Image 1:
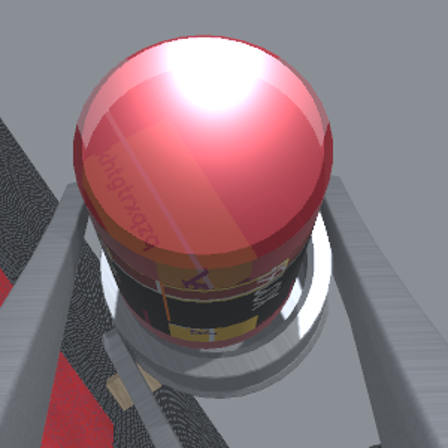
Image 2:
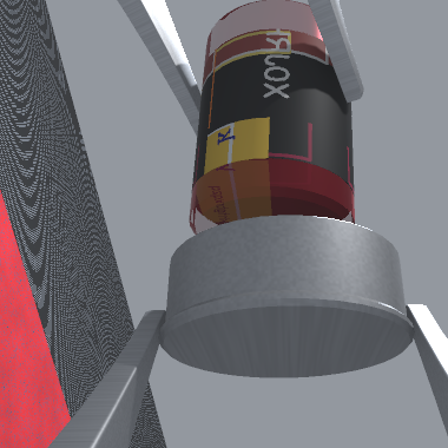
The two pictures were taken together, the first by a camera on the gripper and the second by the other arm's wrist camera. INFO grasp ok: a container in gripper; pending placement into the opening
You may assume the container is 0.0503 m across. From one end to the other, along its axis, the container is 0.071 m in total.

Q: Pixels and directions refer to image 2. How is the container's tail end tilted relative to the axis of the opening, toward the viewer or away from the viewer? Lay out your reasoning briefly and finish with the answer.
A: Leading end at (271,233)
50 mm back along its center line: (276,100)
If it were straight, that would be at (270,104)
The difference has a component of 4.1 px toward the viewer
At about 1.97 px/mm, that's 4.1 / 1.97 = 2.1 mm
Its tail end leans asin(2.1 / 50) = 2° that way, so its leading end points away from the viewer
=> Toward
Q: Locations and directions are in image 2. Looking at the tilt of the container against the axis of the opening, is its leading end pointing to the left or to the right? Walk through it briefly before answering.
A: Leading end at (271,233)
50 mm back along its center line: (276,100)
If it were straight, that would be at (270,104)
The difference has a component of 6.0 px to the right
At about 2.94 px/mm, that's 6.0 / 2.94 = 2.0 mm
Its tail end leans asin(2.0 / 50) = 2° that way, so its leading end points to the left
=> Left
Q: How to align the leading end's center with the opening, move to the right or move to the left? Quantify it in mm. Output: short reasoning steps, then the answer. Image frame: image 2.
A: Leading end at (271,233), opening at (284,270)
Gap along the axis ≈ 11.3 mm
Pushed straight in, it lands at (272,267)
Its miss has a component of 12.5 px to the left
Scale that way ≈ 3.37 px/mm
Offset = 12.5 / 3.37 = 3.7 mm
=> 3.7 mm right
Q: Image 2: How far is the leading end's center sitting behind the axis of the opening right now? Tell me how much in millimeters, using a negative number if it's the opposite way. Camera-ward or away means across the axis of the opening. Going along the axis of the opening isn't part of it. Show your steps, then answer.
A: Image 2: leading end at (271,233), opening at (284,270)
Image 1: leading end at (206,255), opening at (215,255)
Let g be the gap along the axis, d the offset away from image 2's camera, and s the offset to the right in image 2
s ≈ -3.7 mm
In image 2 it looks 11.3 mm out along the axis: 0.91 g - 0.41 d = 11.3
In image 1 it looks 0.3 mm out along the axis: 0.33 g + 0.87 d + 0.36 s = 0.3
Solving: g = 11.3 mm, d = -2.4 mm
=> -2.4
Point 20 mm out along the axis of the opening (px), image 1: (211,230)
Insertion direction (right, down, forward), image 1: [0.05, 0.53, 0.85]
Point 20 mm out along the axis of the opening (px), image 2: (283,212)
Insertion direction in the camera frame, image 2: [0.02, 0.90, -0.44]
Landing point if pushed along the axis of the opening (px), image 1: (208,268)
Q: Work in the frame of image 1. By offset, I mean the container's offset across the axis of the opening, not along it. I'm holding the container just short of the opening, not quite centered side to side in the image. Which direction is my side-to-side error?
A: Leftward.
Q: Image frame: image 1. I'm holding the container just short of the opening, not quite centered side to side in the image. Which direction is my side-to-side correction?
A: Rightward.
